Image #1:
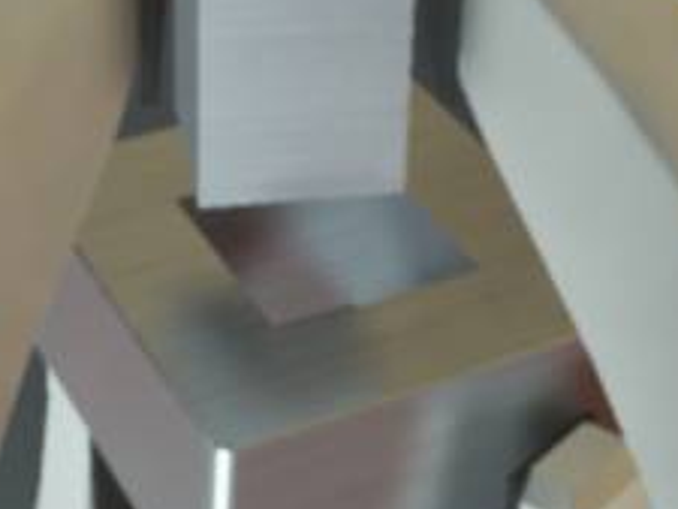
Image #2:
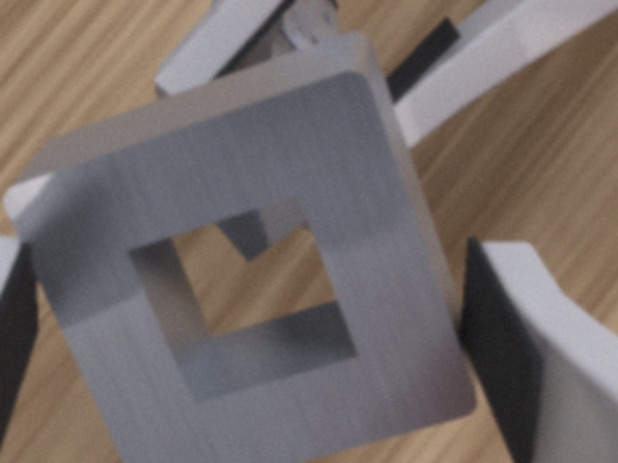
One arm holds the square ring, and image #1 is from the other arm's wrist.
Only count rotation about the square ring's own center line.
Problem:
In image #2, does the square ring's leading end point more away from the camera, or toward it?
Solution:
Away

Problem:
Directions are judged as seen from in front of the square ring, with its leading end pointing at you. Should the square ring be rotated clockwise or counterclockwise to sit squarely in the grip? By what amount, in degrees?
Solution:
Counterclockwise, 22°

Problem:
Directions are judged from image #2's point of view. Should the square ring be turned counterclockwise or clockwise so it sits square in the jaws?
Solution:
Clockwise

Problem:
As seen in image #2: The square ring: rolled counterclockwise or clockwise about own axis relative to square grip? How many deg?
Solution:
Counterclockwise, 22°
